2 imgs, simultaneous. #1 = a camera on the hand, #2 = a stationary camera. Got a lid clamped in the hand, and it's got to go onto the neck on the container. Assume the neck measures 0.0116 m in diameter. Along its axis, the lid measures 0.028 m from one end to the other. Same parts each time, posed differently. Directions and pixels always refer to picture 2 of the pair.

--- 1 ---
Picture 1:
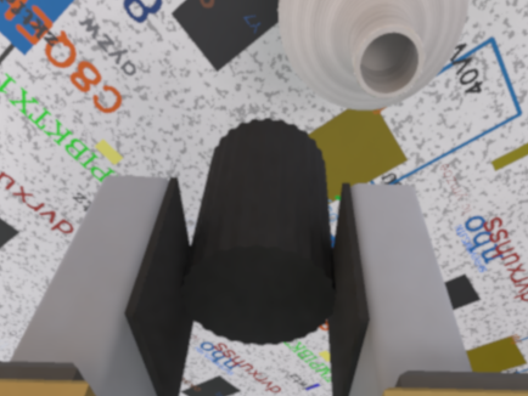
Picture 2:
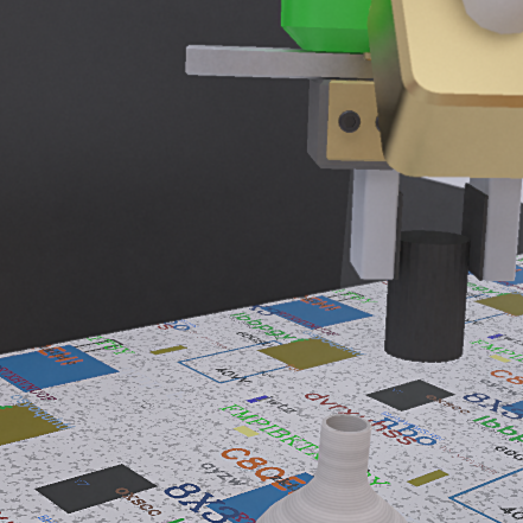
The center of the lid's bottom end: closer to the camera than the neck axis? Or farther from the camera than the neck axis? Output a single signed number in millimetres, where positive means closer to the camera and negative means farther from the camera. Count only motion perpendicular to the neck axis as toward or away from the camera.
-16.7
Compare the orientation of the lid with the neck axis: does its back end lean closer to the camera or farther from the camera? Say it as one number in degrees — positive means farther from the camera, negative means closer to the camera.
3.1
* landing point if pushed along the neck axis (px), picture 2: (417, 404)
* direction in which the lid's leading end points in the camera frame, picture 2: [-0.04, 0.98, 0.21]
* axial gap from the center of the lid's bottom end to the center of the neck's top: 13.5 mm

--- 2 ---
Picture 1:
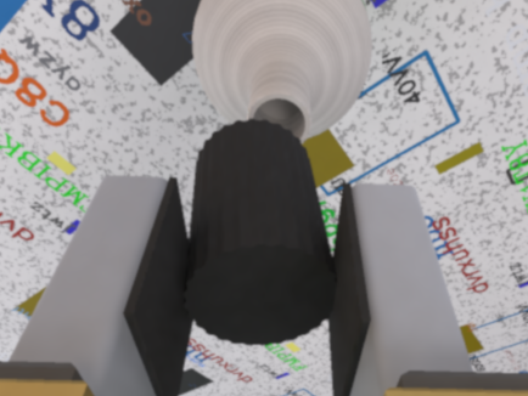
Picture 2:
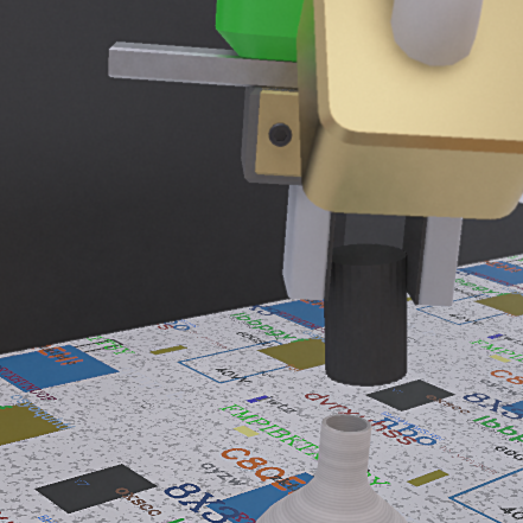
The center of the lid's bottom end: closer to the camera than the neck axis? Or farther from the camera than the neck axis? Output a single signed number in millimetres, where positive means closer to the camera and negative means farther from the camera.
-2.9
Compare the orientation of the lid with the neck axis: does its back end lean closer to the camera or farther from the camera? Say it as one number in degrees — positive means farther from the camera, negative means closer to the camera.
-1.0
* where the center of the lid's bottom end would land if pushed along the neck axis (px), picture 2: (361, 420)
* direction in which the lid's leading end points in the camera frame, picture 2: [0.02, 0.96, 0.28]
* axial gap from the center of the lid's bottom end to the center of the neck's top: 12.0 mm
